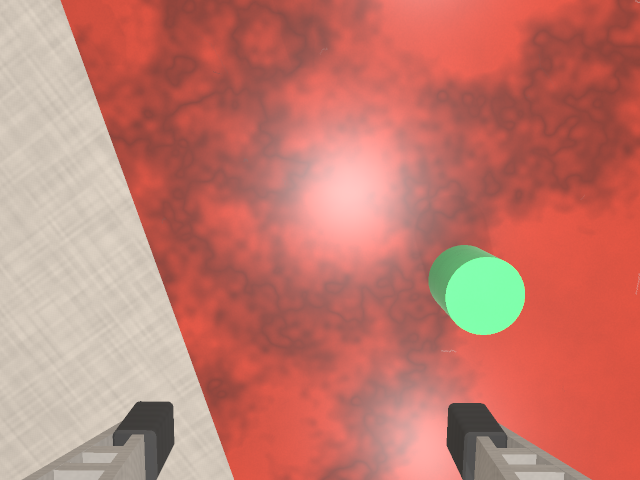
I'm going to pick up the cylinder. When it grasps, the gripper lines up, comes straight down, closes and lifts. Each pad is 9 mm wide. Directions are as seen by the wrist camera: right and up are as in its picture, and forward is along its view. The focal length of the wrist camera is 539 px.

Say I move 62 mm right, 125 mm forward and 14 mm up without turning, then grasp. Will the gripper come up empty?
No.

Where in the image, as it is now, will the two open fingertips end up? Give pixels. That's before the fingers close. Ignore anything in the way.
(380, 302) and (517, 303)

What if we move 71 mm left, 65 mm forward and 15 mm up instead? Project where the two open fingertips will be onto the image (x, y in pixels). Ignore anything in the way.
(23, 319) and (204, 321)

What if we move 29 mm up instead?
(174, 298) and (446, 301)

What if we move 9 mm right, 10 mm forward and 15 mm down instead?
(220, 469) and (472, 470)

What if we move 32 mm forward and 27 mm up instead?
(203, 293) and (421, 295)
